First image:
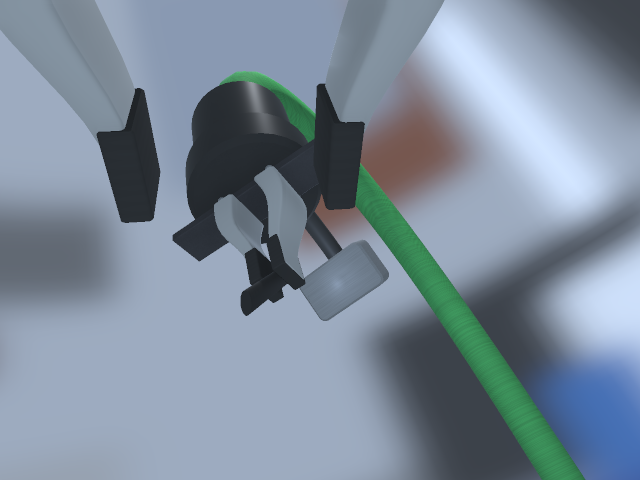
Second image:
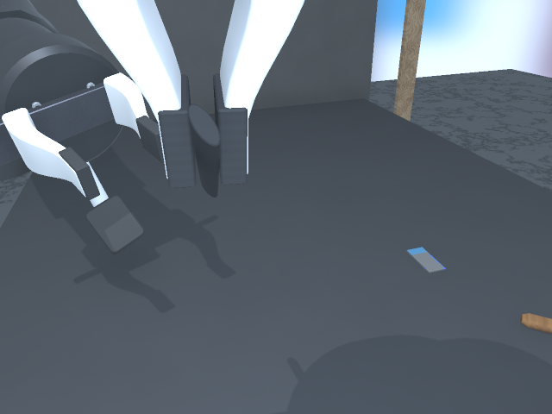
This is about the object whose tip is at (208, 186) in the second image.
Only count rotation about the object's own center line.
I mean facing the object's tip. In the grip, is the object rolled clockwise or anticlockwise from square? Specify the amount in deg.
Clockwise, 29°
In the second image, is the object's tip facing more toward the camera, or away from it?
Away
